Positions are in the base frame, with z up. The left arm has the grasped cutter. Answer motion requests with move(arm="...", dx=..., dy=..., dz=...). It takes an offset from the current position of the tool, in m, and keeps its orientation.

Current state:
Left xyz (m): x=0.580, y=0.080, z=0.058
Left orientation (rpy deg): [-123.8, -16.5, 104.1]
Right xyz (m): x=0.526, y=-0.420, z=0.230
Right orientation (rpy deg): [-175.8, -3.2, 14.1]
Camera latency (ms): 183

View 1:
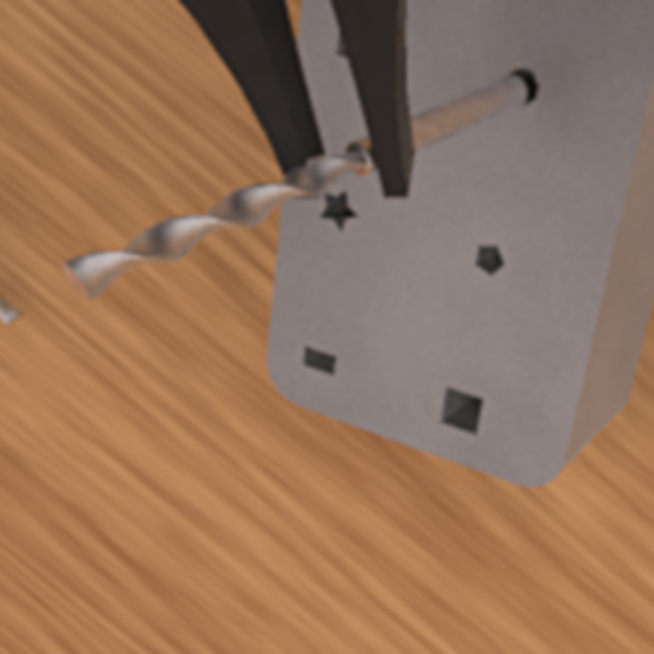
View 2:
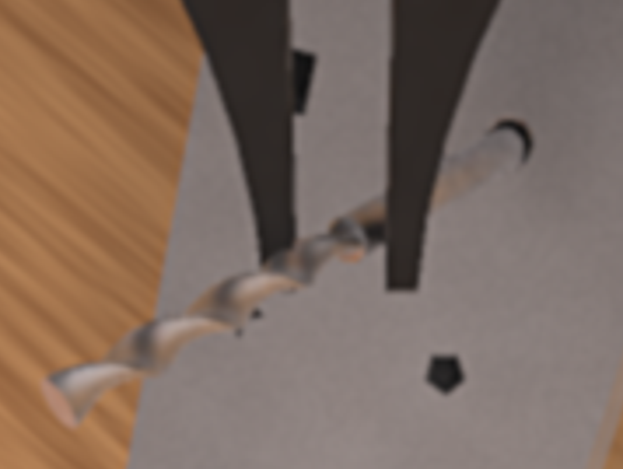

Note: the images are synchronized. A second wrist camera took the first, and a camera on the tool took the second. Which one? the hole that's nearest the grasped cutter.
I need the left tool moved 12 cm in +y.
move(arm="left", dx=0.000, dy=0.120, dz=0.000)
